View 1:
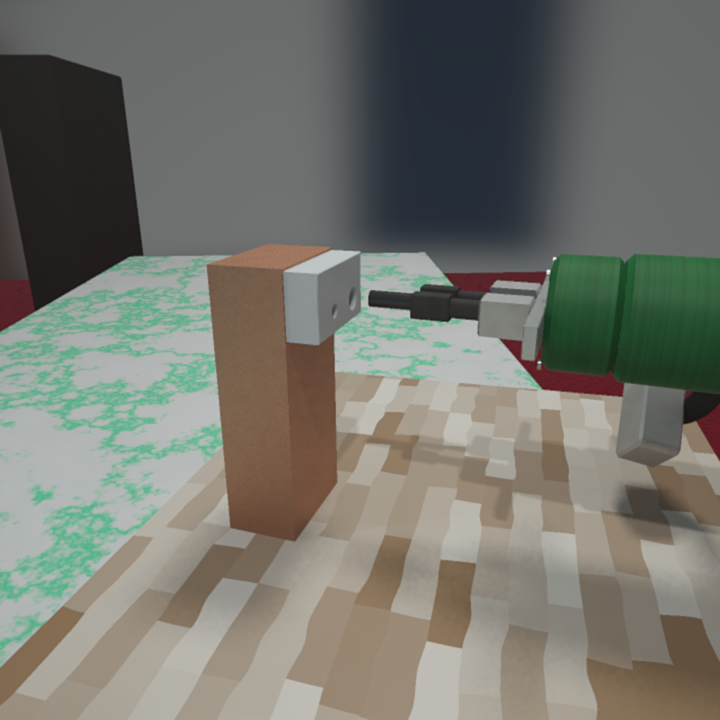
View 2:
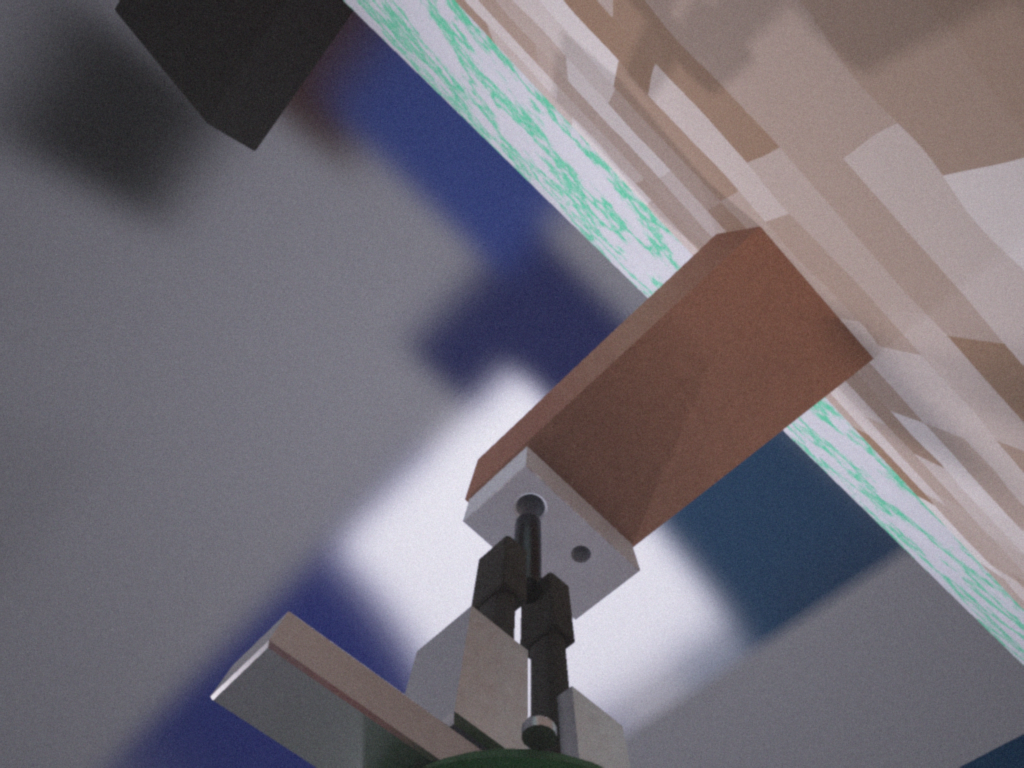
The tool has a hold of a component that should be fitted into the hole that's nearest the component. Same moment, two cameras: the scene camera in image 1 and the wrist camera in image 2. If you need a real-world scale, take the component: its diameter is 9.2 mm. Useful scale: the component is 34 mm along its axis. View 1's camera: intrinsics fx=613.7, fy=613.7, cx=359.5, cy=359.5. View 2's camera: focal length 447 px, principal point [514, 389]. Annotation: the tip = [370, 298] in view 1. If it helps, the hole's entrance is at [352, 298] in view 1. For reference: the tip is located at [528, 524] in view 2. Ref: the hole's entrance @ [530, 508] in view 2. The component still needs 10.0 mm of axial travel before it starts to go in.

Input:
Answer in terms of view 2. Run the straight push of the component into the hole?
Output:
Yes. It's lined up and straight, so push it straight in.
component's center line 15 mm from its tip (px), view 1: [397, 300]
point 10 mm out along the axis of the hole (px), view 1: [370, 299]
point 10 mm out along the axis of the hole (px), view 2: [529, 523]
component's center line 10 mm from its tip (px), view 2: [527, 541]
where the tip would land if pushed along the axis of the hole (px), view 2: [528, 509]
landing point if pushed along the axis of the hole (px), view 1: [352, 297]
